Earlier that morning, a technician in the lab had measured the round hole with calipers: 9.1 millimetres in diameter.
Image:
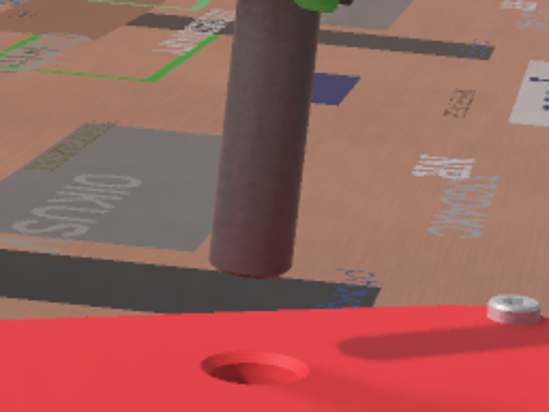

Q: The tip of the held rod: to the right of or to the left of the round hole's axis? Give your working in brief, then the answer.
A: Tip at (249, 266), round hole at (255, 367)
Gap along the axis ≈ 10.0 mm
Pushed straight in, it lands at (242, 362)
Its miss has a component of 13.0 px left
Scale that way ≈ 9.92 px/mm
Offset = 13.0 / 9.92 = 1.3 mm
Final answer: left
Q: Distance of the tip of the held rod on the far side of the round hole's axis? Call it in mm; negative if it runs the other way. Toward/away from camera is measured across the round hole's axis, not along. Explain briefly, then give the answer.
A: Tip at (249, 266), round hole at (255, 367)
Gap along the axis ≈ 10.0 mm
Pushed straight in, it lands at (242, 362)
Its miss has a component of 5.1 px to the far side
Scale that way ≈ 3.06 px/mm
Offset = 5.1 / 3.06 = 1.7 mm
Final answer: 1.7
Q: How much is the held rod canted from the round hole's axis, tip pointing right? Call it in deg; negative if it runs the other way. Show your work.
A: Tip at (249, 266)
20 mm back along its center line: (271, 74)
If it were straight, that would be at (264, 72)
The difference has a component of 6.9 px right
At about 10.06 px/mm, that's 6.9 / 10.06 = 0.7 mm
Its top leans asin(0.7 / 20) = 2° that way, so its tip points left
Final answer: -2
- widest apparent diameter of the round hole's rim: 90 px
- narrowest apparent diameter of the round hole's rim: 28 px
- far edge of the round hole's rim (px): (255, 354)
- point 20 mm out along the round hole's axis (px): (270, 174)
